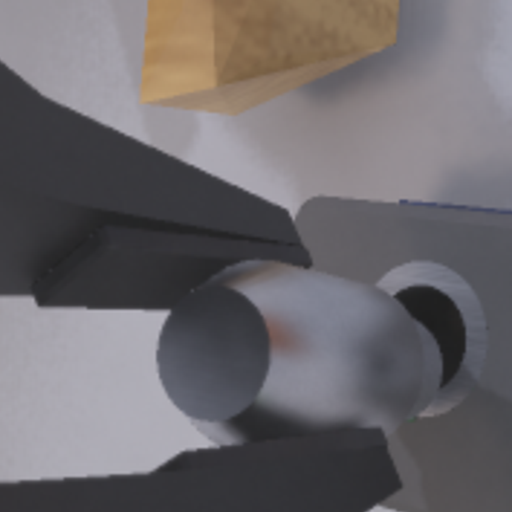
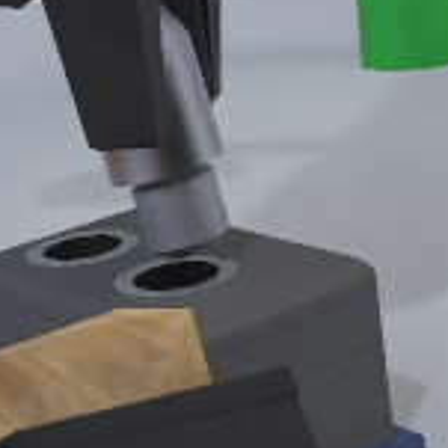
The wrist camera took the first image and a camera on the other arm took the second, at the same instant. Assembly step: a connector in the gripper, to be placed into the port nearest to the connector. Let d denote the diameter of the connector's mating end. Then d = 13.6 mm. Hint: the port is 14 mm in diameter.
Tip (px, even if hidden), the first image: [398, 369]
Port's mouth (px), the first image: [419, 339]
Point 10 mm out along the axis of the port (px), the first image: [374, 339]
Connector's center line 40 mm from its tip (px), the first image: [216, 353]
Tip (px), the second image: [193, 248]
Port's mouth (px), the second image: [176, 275]
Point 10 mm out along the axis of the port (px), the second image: [167, 216]
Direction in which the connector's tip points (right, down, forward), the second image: [0.28, 0.95, 0.14]
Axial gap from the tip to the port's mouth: 3.5 mm
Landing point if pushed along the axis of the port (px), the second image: [196, 268]
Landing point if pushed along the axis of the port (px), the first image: [413, 368]
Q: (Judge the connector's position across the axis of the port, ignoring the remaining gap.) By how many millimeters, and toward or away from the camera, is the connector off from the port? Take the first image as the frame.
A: 1.0 mm away from the camera.
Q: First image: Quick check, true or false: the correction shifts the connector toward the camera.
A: True
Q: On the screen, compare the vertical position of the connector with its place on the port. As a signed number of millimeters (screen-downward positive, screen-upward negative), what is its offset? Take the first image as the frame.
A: +3.8 mm
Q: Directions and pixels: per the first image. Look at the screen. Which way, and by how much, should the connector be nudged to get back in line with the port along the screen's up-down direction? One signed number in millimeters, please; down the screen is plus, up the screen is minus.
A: -3.8 mm
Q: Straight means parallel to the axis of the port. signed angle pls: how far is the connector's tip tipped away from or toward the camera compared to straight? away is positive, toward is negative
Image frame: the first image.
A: +10°
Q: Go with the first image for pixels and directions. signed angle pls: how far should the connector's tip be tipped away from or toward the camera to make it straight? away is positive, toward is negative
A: -10°
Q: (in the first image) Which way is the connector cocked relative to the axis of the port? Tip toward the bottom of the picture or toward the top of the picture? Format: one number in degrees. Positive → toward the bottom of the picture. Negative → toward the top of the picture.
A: 3
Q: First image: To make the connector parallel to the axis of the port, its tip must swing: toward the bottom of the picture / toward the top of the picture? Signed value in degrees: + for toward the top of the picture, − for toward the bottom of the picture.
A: 3
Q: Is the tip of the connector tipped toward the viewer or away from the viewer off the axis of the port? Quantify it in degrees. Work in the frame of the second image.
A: Toward, 5°
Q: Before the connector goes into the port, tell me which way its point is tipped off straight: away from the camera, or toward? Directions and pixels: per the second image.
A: Toward
